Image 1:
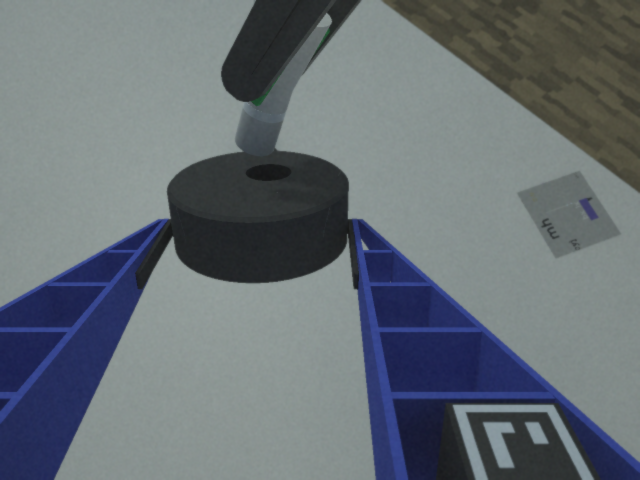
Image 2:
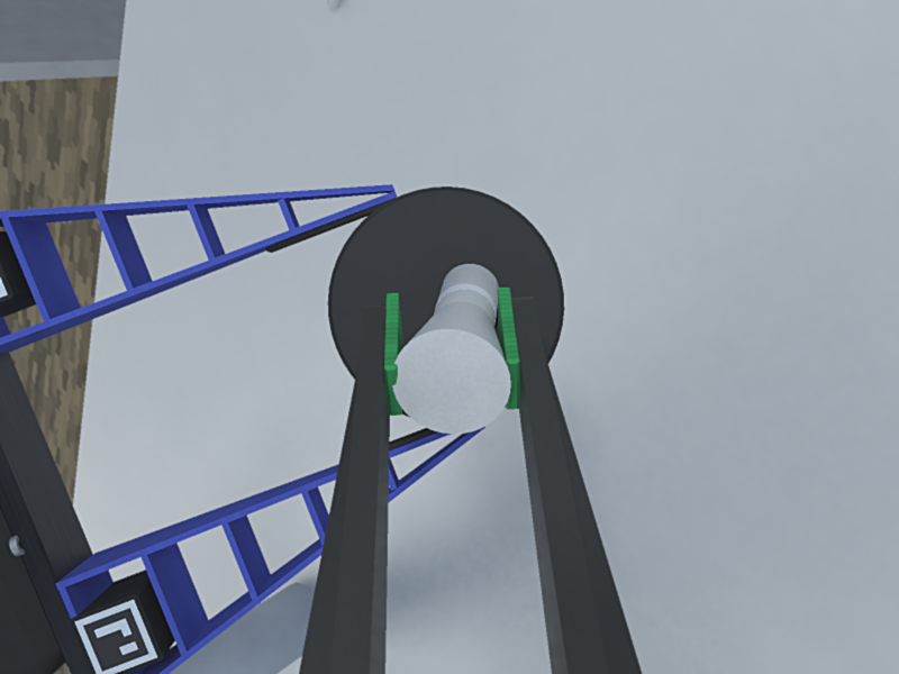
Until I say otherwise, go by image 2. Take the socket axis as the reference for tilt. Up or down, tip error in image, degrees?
Up 21°
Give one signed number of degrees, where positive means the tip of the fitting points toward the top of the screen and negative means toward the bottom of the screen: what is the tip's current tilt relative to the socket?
21
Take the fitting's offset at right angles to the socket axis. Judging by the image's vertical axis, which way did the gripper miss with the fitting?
Up
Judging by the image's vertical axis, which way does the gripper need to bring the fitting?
Down
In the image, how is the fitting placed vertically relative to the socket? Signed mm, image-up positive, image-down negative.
+4.3 mm
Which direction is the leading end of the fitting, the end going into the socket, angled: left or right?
right
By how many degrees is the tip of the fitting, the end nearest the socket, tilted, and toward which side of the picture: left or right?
4° to the right
